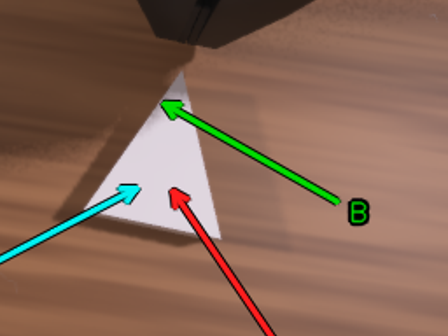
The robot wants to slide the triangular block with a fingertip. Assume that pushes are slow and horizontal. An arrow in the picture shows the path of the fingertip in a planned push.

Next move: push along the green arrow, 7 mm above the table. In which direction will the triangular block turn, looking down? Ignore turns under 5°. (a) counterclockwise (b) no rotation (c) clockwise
a
